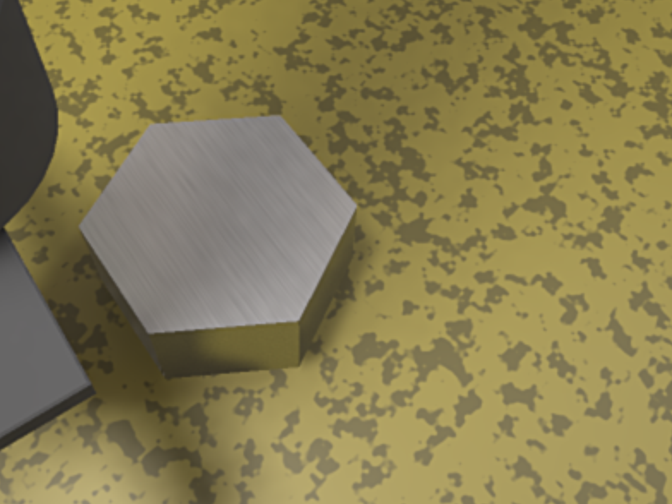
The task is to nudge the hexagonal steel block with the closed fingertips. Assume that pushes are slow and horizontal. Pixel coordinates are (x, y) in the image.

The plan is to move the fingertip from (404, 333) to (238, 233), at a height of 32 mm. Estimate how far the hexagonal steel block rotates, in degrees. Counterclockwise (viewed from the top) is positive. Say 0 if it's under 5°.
0
